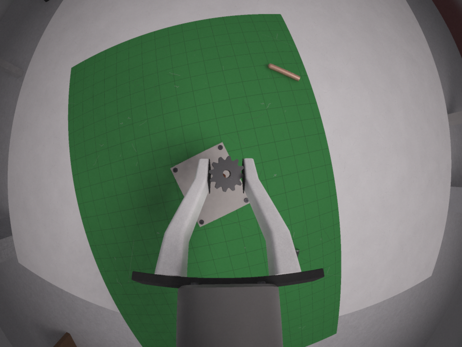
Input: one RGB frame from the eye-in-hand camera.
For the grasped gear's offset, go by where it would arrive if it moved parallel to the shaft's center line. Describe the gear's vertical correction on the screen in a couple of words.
Move it down
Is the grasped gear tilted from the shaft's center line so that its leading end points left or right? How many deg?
3 degrees left
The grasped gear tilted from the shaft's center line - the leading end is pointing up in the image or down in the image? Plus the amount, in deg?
1 degree down
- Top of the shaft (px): [222, 176]
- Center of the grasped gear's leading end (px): [225, 174]
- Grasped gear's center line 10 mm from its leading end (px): [226, 173]
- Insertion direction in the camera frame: [-0.06, -0.01, 1.00]
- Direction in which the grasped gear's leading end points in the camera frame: [-0.11, 0.01, 0.99]
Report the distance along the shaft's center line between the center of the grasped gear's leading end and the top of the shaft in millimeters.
Can't tell exactly from nearly end-on: roughly 18 to 37 mm. A side view would settle it.
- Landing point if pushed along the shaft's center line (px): [225, 173]
